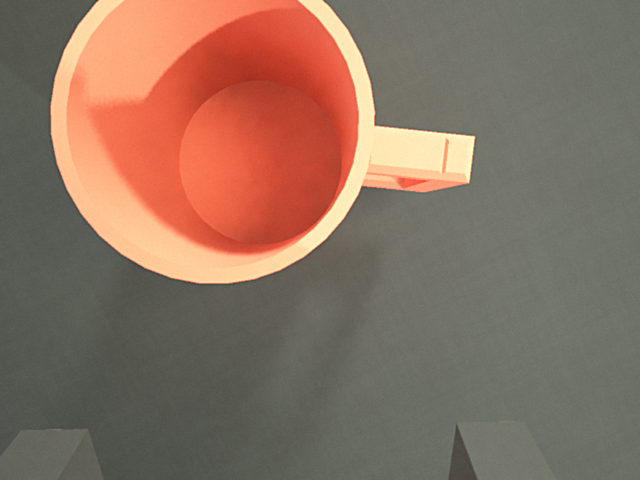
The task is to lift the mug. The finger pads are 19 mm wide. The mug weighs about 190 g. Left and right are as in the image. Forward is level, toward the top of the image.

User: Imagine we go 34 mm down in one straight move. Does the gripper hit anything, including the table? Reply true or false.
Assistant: false
